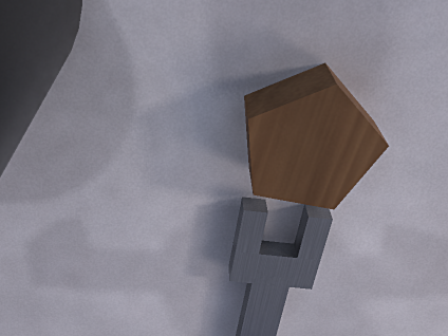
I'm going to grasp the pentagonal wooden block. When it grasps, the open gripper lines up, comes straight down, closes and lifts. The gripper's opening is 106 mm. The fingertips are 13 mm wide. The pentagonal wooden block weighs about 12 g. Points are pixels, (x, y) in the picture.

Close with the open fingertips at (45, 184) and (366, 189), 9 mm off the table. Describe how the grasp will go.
A finger catches its edge, and pushes it aside.
